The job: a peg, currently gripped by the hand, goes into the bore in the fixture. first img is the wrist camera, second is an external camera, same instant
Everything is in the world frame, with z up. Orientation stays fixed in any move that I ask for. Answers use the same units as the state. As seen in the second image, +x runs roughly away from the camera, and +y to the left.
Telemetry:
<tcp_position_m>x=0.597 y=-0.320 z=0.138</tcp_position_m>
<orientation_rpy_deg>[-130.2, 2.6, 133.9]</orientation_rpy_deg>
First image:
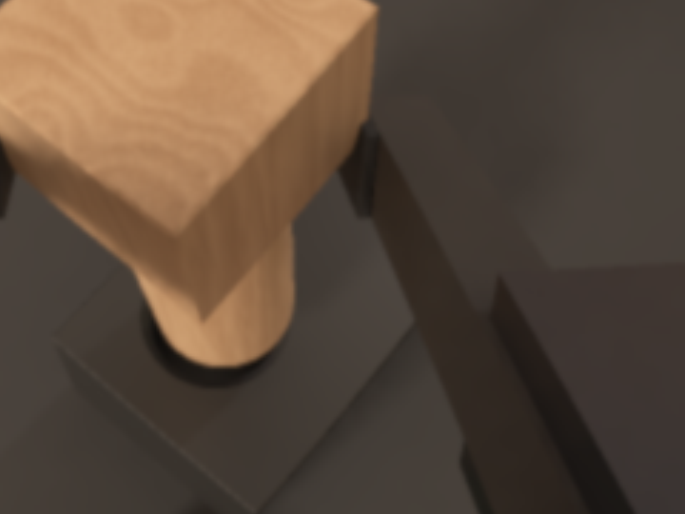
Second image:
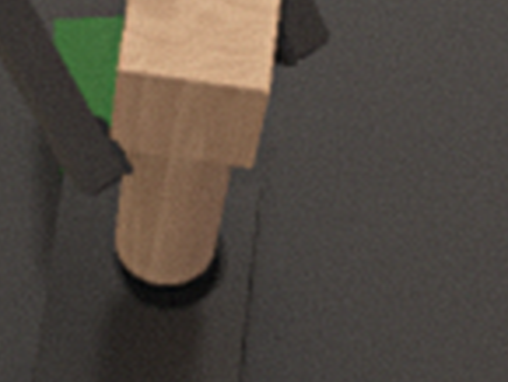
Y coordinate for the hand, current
-0.320 m
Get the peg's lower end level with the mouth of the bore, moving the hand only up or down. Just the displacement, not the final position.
x=0.000 y=0.000 z=-0.013
